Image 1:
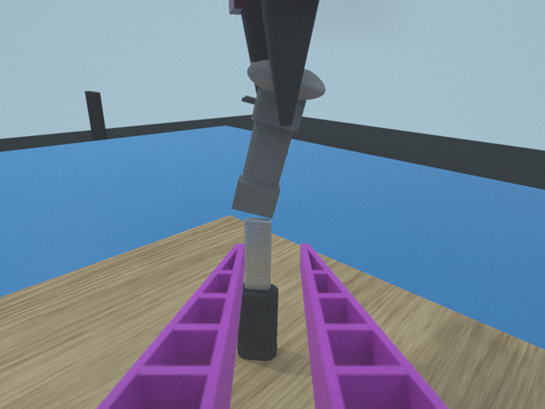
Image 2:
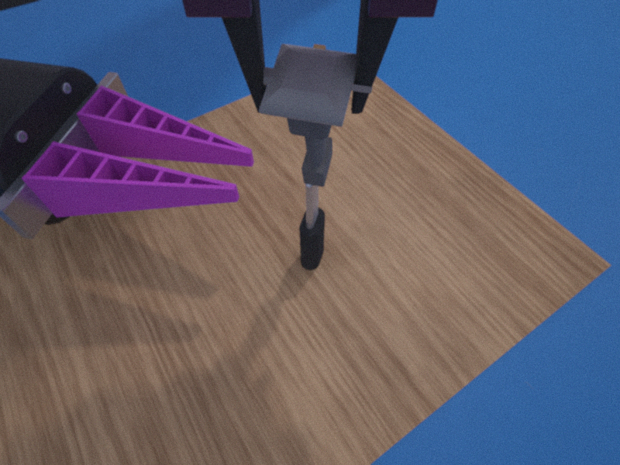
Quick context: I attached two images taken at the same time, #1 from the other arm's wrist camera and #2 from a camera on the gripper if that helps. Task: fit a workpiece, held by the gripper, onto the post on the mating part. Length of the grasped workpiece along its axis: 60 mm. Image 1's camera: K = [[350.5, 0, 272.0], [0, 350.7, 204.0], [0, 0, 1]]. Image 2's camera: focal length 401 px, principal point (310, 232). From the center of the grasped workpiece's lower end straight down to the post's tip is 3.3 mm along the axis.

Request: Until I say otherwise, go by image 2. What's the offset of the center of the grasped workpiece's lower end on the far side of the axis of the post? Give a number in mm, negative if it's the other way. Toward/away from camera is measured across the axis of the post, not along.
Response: +2
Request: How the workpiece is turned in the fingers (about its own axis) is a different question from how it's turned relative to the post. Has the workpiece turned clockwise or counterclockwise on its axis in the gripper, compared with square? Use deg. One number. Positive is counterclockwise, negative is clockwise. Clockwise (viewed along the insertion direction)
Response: -14
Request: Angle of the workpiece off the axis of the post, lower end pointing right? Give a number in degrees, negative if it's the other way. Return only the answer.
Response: +3
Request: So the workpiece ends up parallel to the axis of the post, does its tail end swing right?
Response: yes
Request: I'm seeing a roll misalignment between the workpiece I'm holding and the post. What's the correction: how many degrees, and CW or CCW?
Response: 3° CW
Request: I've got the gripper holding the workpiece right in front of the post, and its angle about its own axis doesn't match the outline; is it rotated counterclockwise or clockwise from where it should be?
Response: It's rotated 3° counterclockwise from where it should be.
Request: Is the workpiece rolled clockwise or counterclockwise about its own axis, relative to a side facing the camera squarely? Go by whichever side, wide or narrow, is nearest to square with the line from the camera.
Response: clockwise
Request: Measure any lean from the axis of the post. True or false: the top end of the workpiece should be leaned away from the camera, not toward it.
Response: True
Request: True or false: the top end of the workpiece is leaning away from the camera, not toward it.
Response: False
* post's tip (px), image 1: (258, 218)
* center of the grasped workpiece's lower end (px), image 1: (252, 209)
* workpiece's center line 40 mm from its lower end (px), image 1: (276, 118)
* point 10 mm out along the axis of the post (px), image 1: (258, 197)
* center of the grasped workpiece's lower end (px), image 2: (318, 168)
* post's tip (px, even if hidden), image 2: (312, 176)
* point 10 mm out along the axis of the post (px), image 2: (312, 160)
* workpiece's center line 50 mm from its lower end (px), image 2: (311, 94)
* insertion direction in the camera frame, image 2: [0.01, 0.55, 0.84]
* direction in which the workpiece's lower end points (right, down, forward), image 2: [0.07, 0.35, 0.93]
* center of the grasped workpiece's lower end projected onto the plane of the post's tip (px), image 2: (318, 173)
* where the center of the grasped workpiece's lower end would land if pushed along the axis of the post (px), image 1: (252, 216)
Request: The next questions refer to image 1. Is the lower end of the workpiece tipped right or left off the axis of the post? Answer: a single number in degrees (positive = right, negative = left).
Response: -13
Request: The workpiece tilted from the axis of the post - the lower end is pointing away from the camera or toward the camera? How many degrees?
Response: away, 1°
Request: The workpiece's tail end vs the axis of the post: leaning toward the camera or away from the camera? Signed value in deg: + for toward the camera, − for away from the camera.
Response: +1
